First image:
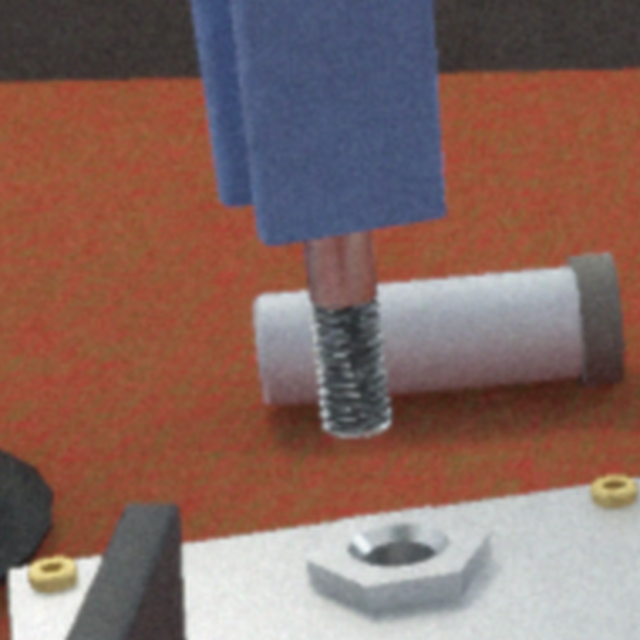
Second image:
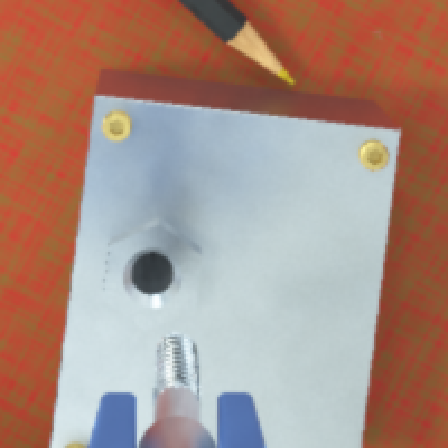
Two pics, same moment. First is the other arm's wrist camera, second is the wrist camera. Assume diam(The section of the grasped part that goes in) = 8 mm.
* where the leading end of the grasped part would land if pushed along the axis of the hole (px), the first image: (371, 567)
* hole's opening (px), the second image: (152, 277)
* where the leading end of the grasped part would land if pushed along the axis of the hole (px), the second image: (174, 300)
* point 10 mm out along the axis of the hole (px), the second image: (152, 304)
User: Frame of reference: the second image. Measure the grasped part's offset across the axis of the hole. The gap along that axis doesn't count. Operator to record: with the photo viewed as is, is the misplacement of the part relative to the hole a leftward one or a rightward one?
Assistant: Rightward
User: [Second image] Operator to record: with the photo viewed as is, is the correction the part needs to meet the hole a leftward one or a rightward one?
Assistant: Leftward
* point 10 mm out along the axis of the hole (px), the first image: (391, 468)
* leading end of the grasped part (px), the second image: (176, 352)
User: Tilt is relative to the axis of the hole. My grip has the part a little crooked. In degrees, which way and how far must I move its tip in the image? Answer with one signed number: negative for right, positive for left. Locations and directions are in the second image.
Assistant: 2°
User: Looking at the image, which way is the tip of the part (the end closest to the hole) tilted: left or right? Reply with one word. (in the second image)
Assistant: right
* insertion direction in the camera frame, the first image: [0.06, 0.90, 0.43]
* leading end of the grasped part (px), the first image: (357, 426)
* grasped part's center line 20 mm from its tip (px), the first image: (339, 256)
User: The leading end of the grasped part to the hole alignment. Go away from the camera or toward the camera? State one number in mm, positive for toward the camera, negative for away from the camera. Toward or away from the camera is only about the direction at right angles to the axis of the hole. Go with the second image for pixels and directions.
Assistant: 4.8
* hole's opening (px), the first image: (398, 545)
